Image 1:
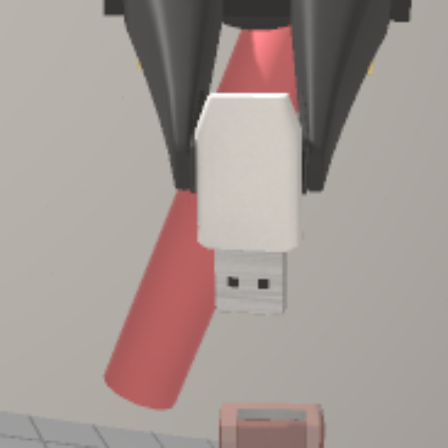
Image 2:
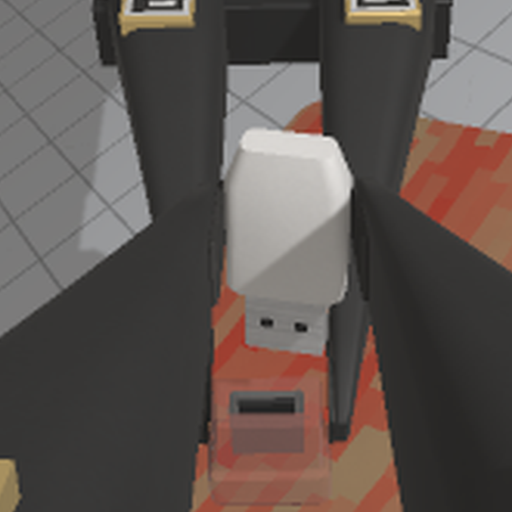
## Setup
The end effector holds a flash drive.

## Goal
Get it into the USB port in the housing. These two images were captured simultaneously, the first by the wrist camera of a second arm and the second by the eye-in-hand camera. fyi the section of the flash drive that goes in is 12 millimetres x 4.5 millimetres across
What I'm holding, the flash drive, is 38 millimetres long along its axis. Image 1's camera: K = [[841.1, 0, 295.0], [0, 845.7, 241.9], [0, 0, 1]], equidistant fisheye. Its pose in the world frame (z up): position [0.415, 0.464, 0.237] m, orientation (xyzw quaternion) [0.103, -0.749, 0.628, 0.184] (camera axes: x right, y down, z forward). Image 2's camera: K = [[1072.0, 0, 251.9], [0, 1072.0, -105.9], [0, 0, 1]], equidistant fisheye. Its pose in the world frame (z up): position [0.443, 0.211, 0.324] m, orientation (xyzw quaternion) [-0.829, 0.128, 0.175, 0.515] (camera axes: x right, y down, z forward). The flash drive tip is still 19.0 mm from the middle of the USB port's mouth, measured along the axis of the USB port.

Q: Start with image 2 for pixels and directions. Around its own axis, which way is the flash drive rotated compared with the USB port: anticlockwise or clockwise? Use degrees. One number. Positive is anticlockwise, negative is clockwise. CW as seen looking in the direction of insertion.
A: -13
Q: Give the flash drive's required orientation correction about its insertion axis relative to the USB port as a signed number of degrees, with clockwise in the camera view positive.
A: -13°
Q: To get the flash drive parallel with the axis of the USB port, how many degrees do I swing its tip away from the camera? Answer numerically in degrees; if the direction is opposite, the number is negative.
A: 6
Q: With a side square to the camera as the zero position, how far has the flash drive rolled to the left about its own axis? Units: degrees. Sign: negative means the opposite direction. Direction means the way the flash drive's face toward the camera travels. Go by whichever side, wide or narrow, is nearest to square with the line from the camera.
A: 12
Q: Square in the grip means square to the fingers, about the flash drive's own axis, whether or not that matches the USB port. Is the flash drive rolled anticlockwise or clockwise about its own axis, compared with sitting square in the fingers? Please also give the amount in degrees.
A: 13° clockwise
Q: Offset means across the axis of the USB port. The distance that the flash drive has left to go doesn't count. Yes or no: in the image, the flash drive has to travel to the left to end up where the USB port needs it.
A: Yes
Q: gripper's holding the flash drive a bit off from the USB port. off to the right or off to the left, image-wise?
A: to the right
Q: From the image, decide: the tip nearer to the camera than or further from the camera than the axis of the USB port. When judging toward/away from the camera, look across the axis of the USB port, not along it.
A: nearer
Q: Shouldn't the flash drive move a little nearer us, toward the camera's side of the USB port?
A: No
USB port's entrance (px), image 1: x=271, y=414
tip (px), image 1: x=251, y=309
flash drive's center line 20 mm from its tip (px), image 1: x=249, y=198
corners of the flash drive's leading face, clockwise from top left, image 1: x=222, y=302, x=287, y=307, x=282, y=316, x=215, y=311
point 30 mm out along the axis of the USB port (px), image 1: x=274, y=250
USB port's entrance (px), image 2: x=266, y=402
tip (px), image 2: x=286, y=341
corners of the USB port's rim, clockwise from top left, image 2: x=229, y=391, x=303, y=389, x=304, y=413, x=228, y=414
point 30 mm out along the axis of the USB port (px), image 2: x=259, y=283
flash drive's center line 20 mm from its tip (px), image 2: x=287, y=243
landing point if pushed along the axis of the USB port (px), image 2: x=288, y=412
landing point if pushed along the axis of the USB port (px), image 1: x=251, y=409
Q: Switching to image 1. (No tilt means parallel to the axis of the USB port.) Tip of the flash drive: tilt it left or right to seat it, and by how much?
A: Left by 2°
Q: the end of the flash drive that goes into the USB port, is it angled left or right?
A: right
